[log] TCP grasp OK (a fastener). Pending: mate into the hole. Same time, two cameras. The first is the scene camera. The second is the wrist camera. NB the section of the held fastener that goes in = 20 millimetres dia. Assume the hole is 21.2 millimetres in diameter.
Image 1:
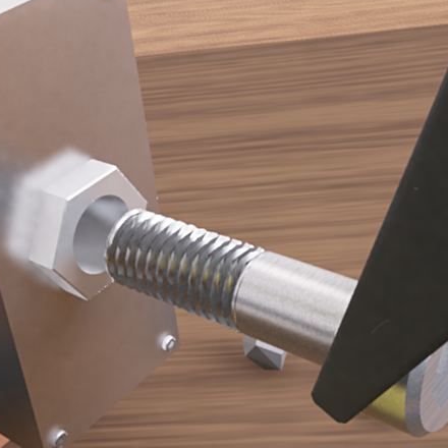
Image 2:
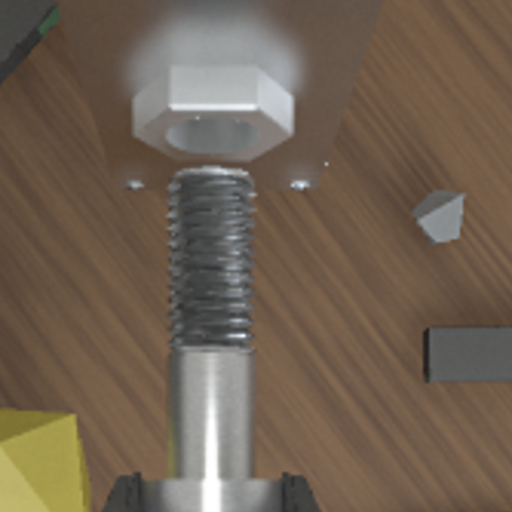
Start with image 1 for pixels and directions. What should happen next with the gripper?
It's lined up and straight, so slide it straight in.
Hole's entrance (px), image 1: (102, 234)
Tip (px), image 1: (129, 245)
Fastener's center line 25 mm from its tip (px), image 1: (208, 274)
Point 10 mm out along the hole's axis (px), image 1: (131, 245)
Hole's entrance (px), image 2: (213, 136)
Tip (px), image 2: (211, 180)
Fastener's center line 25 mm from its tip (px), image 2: (211, 291)
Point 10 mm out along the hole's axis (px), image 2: (213, 180)
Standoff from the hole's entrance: 10.0 mm
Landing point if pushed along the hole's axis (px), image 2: (211, 136)
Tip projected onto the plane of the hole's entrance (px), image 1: (101, 235)
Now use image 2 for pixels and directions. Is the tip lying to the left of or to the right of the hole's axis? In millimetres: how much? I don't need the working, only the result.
Left, 0.5 mm
